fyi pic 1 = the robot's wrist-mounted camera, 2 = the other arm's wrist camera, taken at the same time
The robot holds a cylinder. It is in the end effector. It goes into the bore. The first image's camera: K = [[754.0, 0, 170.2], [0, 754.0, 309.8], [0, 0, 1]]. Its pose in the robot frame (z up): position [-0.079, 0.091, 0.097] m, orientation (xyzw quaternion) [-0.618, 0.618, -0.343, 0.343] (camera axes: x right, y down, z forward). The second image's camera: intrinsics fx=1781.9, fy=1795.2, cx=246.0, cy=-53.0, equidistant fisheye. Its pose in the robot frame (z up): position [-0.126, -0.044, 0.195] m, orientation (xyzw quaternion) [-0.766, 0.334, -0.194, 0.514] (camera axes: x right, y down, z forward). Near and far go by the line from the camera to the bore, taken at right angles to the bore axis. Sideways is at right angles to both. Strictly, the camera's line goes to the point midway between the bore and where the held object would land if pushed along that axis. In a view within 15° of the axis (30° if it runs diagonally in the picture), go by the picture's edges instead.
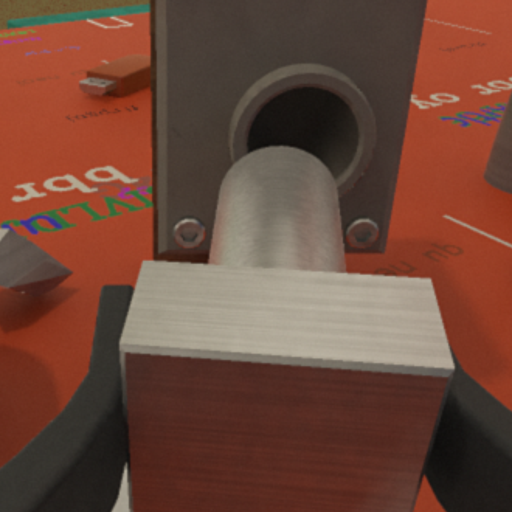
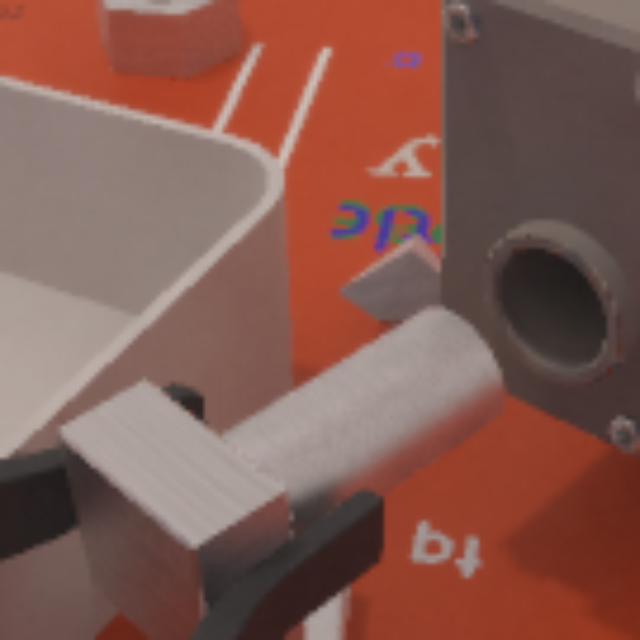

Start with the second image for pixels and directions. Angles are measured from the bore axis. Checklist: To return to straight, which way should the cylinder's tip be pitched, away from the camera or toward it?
The tip should be pitched 8° away from the camera.
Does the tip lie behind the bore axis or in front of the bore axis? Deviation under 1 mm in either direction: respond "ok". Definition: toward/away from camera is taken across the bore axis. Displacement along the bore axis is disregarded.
behind
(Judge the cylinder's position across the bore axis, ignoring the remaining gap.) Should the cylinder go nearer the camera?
Yes
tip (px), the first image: (277, 201)
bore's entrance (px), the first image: (303, 144)
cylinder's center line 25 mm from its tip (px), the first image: (275, 298)
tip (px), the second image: (458, 365)
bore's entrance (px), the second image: (549, 311)
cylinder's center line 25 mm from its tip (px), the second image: (315, 458)
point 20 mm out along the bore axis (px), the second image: (456, 381)
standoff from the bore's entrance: 12.8 mm
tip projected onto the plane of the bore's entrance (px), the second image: (516, 321)
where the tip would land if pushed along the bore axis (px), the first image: (268, 169)
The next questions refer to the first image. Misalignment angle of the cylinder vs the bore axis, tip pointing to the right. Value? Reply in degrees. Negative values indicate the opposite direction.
+8
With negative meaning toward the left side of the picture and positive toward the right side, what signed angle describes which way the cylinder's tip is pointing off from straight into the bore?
+8°
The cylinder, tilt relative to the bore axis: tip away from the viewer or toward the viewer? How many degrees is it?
1 deg toward
